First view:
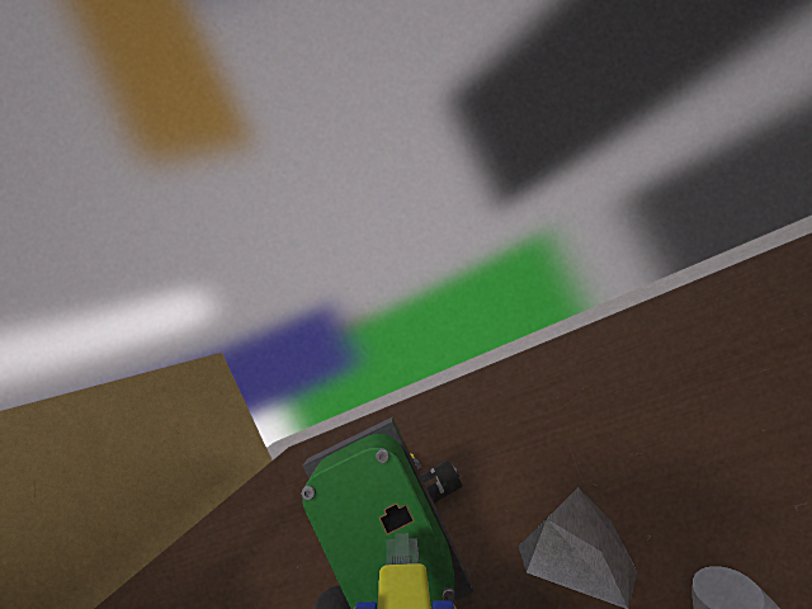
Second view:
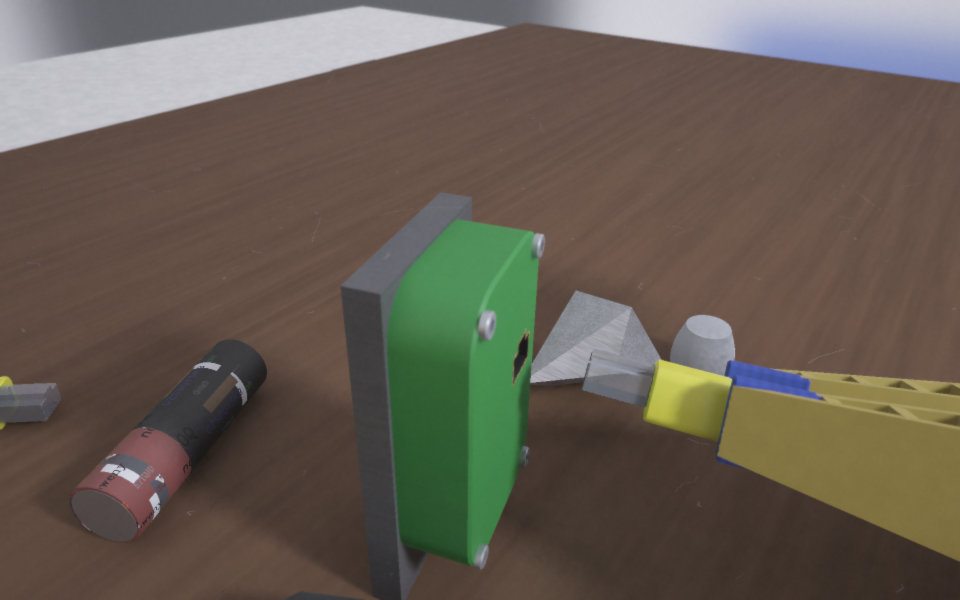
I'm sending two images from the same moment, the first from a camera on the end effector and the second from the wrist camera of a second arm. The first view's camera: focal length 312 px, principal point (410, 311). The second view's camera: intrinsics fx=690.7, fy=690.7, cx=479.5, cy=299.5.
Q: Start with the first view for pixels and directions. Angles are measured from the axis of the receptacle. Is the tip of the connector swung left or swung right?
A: It's swung left.
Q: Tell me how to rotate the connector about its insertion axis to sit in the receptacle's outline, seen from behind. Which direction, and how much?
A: Counterclockwise, 26 degrees
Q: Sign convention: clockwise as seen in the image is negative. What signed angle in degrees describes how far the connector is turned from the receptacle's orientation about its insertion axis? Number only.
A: -26
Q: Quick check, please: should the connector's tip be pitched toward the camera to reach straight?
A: No
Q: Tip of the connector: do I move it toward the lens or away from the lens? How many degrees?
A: Away from the lens, 3°
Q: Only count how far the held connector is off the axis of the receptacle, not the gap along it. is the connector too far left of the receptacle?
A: no
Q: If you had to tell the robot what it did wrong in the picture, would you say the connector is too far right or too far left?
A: I'd say it's too far right.
